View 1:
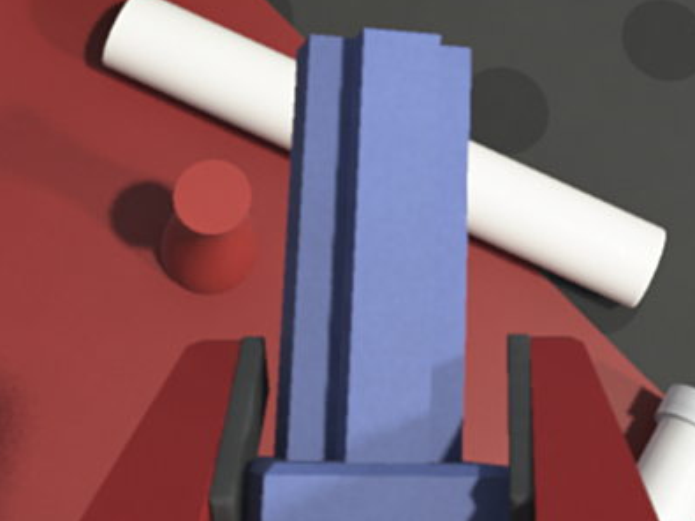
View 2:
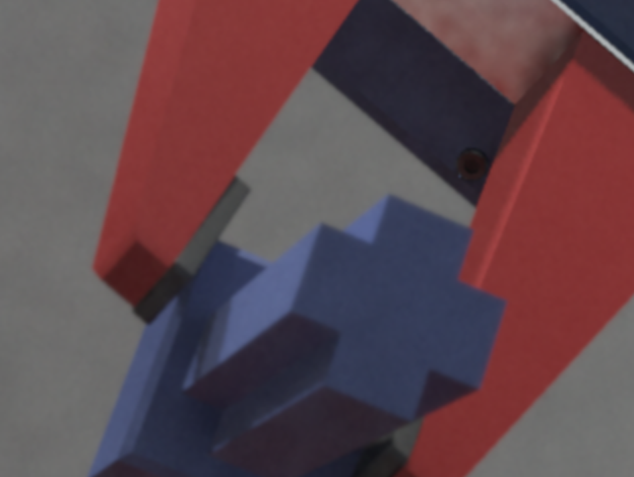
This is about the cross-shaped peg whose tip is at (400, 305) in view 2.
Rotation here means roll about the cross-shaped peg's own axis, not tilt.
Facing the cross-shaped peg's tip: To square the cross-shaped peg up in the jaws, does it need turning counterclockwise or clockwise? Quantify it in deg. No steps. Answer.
18° clockwise
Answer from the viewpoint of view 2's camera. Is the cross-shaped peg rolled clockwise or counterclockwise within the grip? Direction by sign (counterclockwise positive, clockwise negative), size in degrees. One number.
18
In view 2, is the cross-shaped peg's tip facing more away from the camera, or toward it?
Toward
